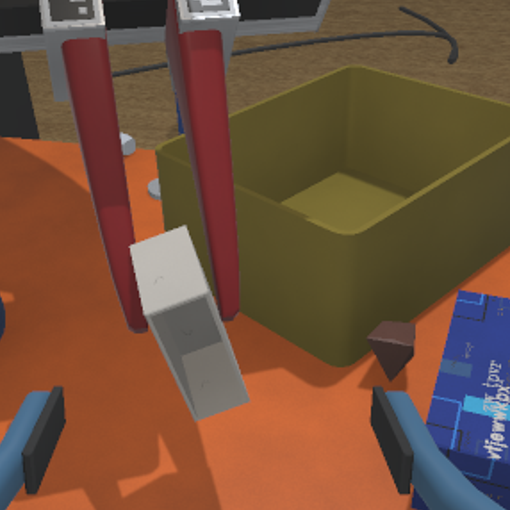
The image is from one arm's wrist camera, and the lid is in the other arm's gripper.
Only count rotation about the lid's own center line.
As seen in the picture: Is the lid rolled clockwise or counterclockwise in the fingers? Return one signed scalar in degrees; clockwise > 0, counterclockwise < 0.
-16
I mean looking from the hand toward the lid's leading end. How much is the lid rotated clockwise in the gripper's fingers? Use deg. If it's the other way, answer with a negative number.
16
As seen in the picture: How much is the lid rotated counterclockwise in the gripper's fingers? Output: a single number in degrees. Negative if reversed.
16
